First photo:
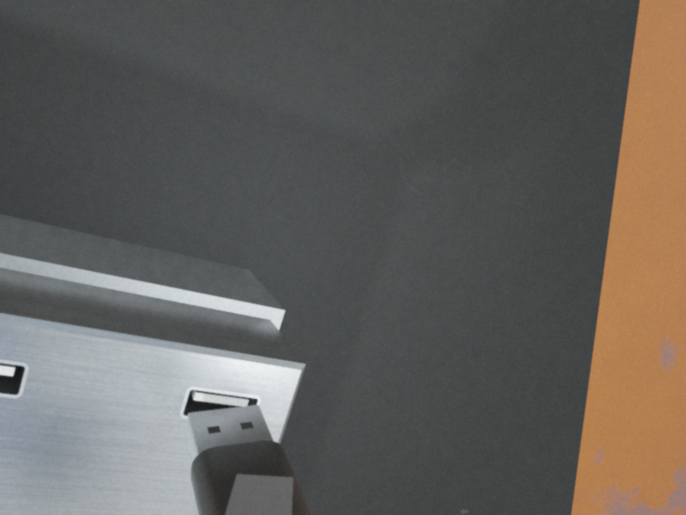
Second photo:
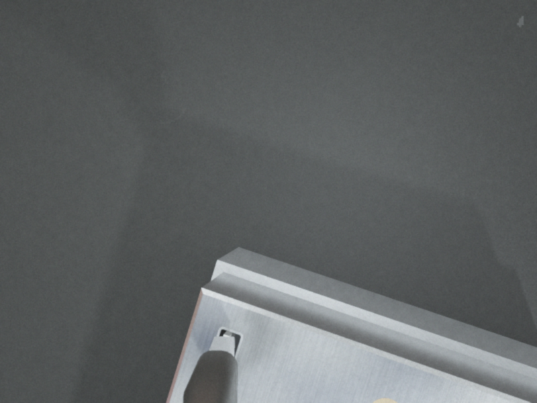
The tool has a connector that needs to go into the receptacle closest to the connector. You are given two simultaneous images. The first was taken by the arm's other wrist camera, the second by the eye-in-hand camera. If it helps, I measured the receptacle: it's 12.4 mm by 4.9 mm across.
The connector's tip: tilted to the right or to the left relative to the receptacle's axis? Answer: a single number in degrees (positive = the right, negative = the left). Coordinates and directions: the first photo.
4
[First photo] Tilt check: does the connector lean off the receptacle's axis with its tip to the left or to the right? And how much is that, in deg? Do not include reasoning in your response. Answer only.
4 deg right
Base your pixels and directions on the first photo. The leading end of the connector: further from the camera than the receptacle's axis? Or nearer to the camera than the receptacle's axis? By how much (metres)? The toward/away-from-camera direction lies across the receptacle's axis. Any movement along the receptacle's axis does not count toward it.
0.0007 m further
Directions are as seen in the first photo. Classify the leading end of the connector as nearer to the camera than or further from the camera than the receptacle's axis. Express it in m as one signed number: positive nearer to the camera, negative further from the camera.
-0.0007
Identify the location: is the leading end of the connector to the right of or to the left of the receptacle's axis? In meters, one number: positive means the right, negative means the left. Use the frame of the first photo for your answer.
-0.0005
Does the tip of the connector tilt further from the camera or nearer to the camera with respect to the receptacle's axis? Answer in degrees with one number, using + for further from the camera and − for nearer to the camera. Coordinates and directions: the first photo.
-5
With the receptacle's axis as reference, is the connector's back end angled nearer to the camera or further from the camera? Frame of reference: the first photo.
Further
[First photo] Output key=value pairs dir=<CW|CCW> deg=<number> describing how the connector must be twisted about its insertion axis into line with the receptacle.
dir=CW deg=16
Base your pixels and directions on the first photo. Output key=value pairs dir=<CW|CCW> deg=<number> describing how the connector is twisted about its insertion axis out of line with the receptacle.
dir=CCW deg=16
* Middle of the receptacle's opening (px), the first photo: x=221, y=406
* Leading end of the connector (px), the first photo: x=223, y=419
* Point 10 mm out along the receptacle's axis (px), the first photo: x=234, y=435
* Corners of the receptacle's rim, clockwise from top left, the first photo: x=190, y=388, x=258, y=398, x=250, y=423, x=182, y=415
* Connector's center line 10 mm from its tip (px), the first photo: x=235, y=455
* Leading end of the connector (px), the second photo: x=224, y=362
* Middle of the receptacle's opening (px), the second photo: x=223, y=357
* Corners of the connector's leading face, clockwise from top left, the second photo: x=214, y=335, x=234, y=336, x=233, y=389, x=213, y=388
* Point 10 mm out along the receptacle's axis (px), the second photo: x=213, y=372
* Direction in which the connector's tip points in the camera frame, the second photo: [0.03, -0.06, 1.00]
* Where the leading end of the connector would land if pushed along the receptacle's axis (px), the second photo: x=226, y=358
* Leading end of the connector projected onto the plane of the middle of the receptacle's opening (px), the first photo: x=220, y=411
